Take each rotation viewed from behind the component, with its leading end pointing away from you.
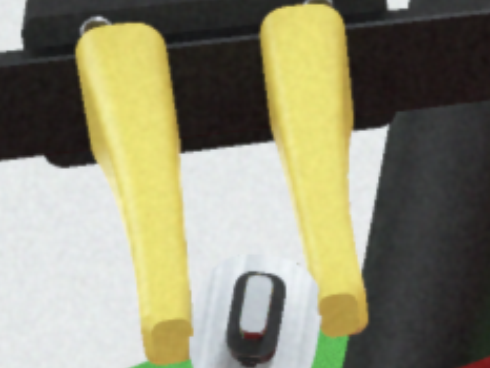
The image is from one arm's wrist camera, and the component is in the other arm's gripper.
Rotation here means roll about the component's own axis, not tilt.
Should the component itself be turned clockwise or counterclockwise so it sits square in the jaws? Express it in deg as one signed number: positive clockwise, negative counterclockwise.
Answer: 17
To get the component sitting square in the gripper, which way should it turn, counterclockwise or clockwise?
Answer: clockwise
